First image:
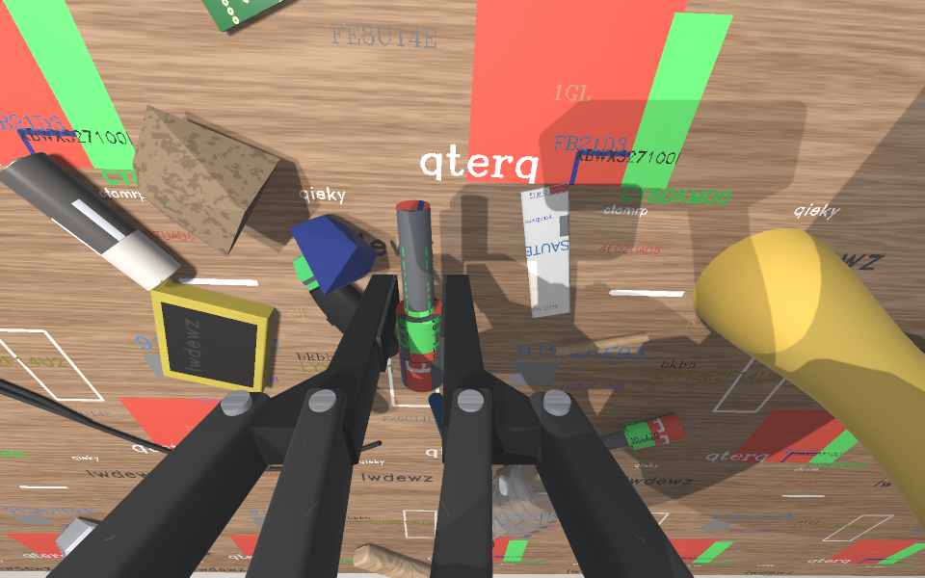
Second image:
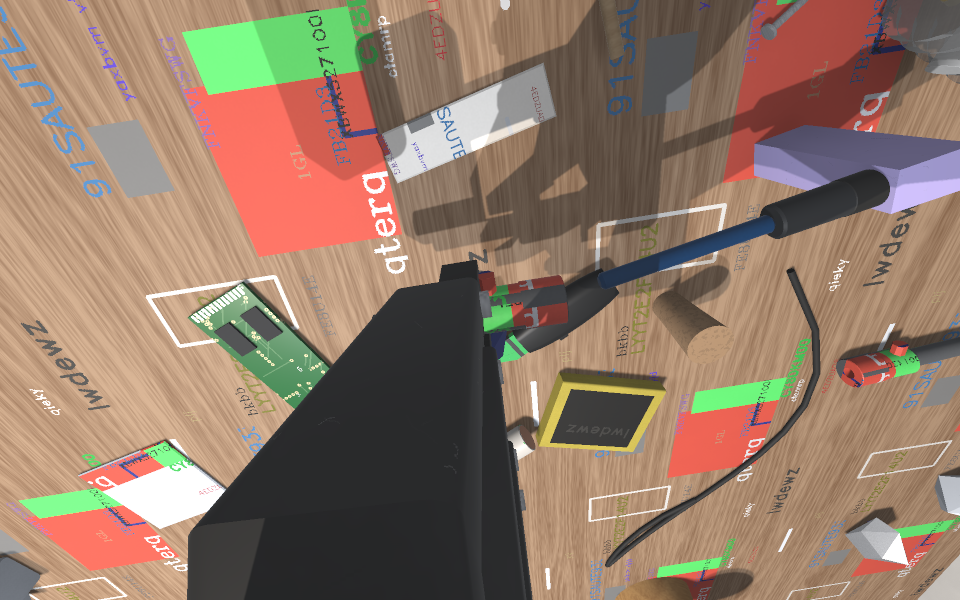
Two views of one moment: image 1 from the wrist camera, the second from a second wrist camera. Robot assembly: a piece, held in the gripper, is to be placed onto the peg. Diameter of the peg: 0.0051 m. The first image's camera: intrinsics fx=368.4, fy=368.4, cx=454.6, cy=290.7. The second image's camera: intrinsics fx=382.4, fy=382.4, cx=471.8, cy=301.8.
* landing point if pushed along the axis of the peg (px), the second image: (600,286)
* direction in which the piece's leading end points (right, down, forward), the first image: [0.00, 0.84, 0.54]
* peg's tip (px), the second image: (599,282)
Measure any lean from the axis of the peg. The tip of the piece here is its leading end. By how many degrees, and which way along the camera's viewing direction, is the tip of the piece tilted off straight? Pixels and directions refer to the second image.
2.0° away from the camera
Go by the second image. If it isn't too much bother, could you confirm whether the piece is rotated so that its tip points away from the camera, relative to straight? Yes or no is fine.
Yes
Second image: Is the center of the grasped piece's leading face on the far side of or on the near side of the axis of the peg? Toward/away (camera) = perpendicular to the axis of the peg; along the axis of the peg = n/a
far side
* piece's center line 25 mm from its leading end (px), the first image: (420,313)
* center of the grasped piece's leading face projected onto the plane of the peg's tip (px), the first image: (431,397)
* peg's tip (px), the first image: (434,396)
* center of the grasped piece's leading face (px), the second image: (563,299)
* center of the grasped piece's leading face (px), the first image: (423,375)
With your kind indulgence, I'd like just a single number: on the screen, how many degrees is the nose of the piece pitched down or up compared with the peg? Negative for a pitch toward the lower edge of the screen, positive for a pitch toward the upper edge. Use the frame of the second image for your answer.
-10.6°
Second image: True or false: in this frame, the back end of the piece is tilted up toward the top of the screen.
True
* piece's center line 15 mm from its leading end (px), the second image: (512,306)
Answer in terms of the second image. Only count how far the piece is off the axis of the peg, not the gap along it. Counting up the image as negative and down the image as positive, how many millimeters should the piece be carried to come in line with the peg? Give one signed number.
-1.1 mm
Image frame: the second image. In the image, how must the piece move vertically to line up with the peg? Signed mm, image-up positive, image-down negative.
+1.1 mm
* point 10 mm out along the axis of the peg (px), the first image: (428,377)
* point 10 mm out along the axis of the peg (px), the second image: (566,294)
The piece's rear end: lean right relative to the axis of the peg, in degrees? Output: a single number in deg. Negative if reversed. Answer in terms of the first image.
10.7
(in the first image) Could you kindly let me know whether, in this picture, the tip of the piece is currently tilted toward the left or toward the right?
The tip is tilted toward the left.
